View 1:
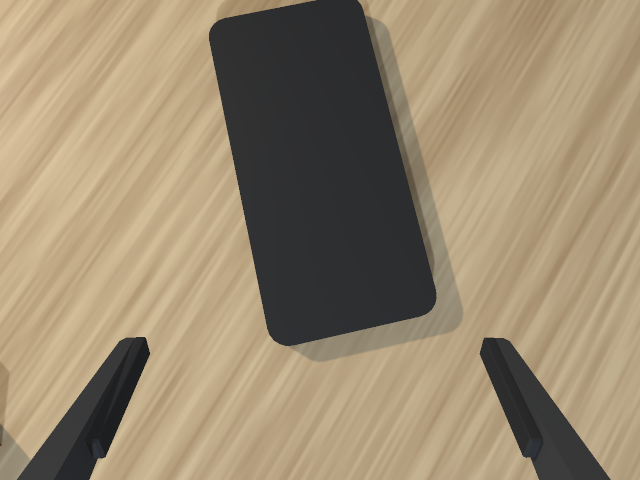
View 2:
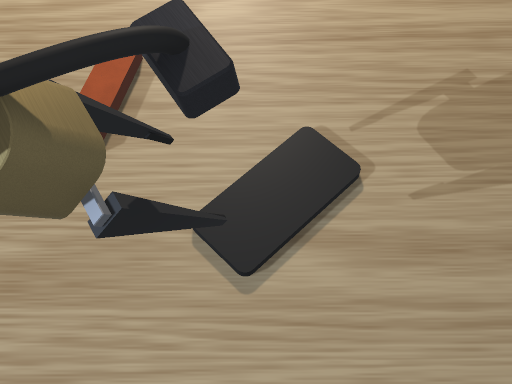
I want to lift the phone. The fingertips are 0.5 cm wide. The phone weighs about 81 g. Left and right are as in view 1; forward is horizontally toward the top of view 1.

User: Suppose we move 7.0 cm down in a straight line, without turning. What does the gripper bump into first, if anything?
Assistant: Nothing
